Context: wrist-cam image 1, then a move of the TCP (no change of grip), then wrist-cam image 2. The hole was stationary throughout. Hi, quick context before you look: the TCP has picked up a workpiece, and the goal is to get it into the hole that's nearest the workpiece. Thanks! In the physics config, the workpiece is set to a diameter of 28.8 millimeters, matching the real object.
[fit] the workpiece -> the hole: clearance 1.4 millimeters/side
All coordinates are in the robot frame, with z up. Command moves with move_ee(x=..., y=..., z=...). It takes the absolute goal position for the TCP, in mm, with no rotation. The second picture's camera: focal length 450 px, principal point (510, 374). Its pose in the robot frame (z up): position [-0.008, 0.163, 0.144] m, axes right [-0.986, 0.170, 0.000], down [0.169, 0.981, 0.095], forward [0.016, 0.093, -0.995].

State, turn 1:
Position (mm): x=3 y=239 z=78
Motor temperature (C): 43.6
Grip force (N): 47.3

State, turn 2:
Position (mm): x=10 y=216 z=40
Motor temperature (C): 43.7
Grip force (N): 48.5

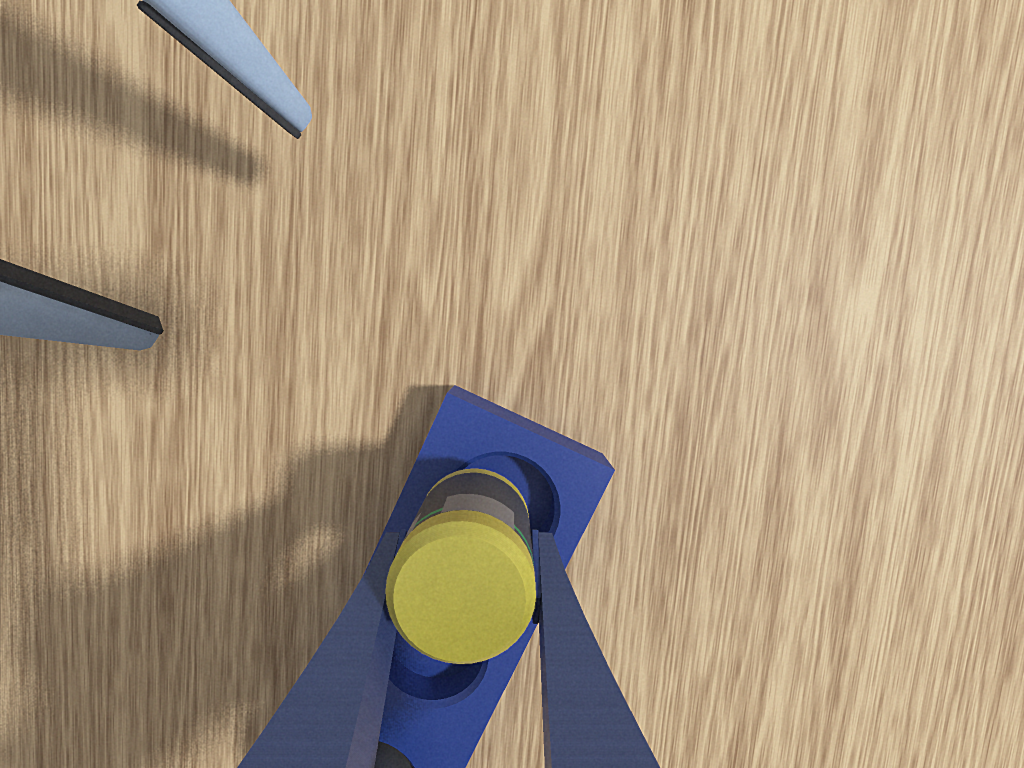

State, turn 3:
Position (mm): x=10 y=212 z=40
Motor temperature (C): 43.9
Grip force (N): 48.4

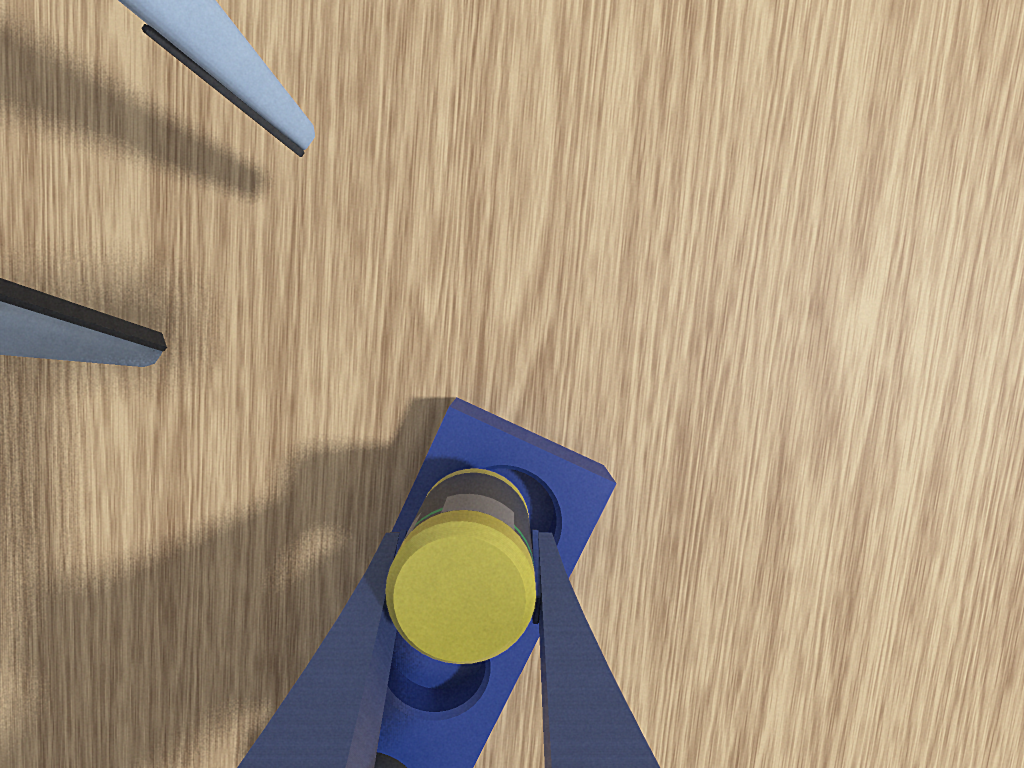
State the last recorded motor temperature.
43.9 C
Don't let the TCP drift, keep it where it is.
move_ee(x=10, y=212, z=40)
